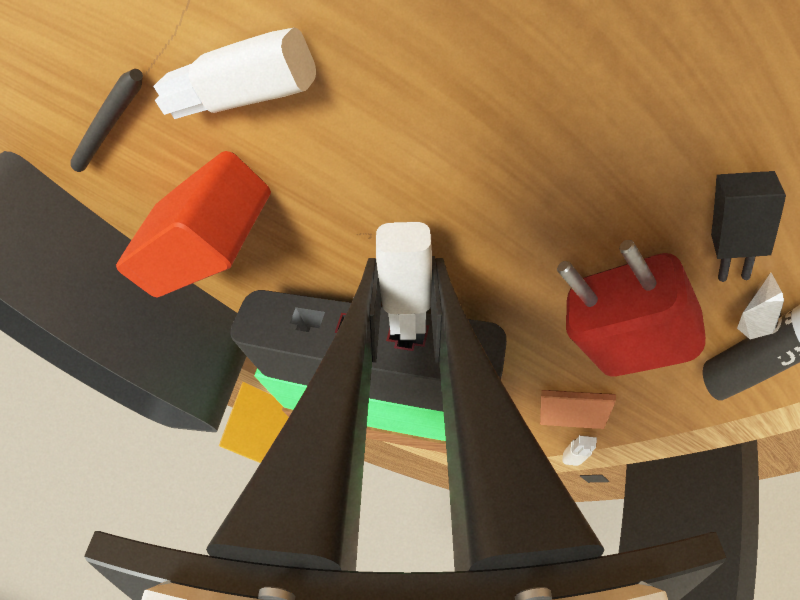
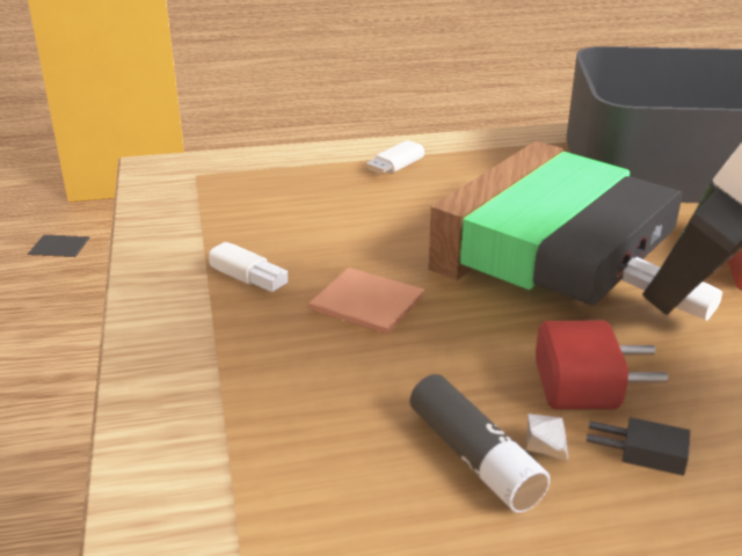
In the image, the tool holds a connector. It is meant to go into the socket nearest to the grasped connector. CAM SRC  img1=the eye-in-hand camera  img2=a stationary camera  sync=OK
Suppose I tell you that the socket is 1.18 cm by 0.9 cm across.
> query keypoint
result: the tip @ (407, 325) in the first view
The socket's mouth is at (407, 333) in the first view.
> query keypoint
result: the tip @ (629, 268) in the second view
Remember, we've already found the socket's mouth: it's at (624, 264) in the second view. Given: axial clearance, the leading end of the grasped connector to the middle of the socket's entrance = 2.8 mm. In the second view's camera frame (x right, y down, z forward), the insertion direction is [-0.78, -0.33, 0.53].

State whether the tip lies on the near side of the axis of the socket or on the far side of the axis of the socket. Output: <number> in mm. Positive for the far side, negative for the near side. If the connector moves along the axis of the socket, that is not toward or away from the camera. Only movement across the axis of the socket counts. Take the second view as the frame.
+0.7
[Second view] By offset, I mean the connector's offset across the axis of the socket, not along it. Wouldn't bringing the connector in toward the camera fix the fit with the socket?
Yes
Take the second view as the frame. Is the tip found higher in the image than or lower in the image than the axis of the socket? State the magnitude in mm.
lower, 1.2 mm
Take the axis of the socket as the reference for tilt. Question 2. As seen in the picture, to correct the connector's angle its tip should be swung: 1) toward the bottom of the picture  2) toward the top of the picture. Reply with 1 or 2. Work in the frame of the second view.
1
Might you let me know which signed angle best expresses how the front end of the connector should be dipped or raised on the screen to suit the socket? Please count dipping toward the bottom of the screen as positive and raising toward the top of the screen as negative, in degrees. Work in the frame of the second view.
+4°
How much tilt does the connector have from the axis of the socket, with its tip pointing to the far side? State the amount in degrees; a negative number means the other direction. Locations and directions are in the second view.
+1
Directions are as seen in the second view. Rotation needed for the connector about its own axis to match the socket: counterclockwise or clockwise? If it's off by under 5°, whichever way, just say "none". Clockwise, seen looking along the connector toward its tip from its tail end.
clockwise
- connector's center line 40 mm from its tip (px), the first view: (403, 244)
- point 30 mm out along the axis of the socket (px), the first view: (397, 281)
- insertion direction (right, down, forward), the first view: [0.11, 0.55, 0.83]
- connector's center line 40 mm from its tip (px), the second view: (708, 303)
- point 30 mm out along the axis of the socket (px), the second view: (684, 285)
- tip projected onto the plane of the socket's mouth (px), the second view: (623, 267)
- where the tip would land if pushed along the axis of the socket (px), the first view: (408, 329)
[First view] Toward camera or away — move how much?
1.2 mm toward the camera.
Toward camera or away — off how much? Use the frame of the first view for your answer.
1.2 mm away from the camera.
